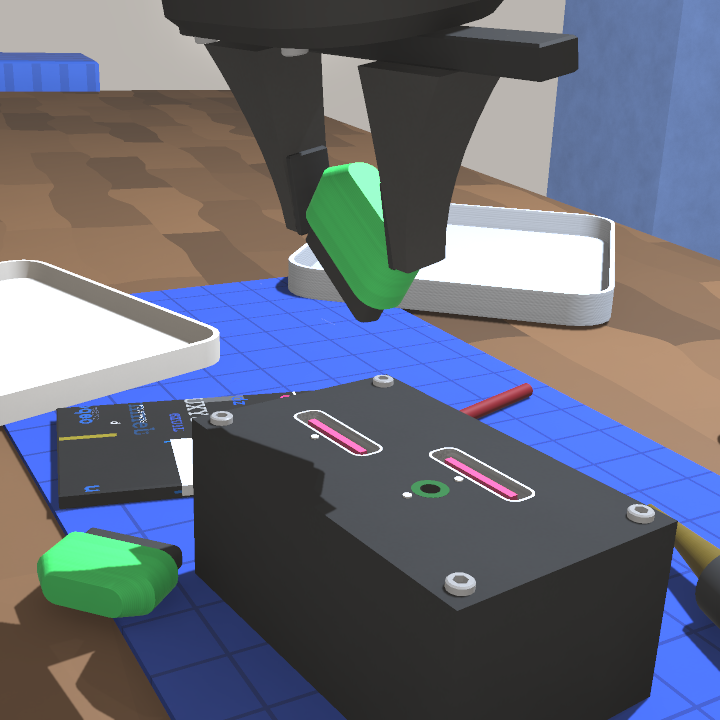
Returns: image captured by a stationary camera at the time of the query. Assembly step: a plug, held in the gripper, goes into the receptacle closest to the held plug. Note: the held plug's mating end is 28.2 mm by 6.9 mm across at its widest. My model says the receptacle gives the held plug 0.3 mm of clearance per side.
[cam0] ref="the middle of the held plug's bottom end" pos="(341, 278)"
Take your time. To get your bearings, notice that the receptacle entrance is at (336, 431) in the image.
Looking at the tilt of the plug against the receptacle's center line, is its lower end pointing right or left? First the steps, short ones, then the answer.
Lower end at (341, 278)
20 mm back along its center line: (372, 215)
If it were straight, that would be at (344, 193)
The difference has a component of 29.0 px right
At about 4.46 px/mm, that's 29.0 / 4.46 = 6.5 mm
Its top leans asin(6.5 / 20) = 19° that way, so its lower end points left
=> left
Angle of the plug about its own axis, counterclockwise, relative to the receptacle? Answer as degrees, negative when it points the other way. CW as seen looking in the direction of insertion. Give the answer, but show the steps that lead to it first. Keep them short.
Across its lower end, its midline runs from (314, 235) to (370, 322)
Matched to the receptacle, that would run from (314, 235) to (370, 322)
So it's rolled about 0°
=> 0
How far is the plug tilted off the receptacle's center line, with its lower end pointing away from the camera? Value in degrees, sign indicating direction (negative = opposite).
27
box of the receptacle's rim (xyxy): [297, 411, 379, 454]
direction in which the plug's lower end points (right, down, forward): [-0.36, 0.64, 0.68]
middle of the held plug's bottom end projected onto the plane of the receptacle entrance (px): (336, 432)
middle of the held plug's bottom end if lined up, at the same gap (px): (341, 277)
